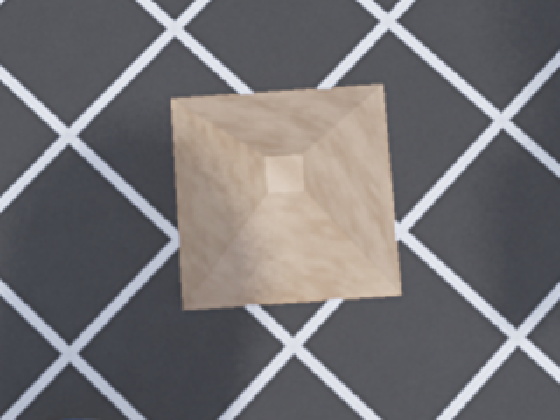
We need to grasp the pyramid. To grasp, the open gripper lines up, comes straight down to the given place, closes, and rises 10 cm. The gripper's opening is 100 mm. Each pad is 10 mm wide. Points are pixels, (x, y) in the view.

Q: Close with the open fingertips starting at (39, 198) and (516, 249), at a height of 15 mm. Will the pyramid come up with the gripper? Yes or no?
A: No
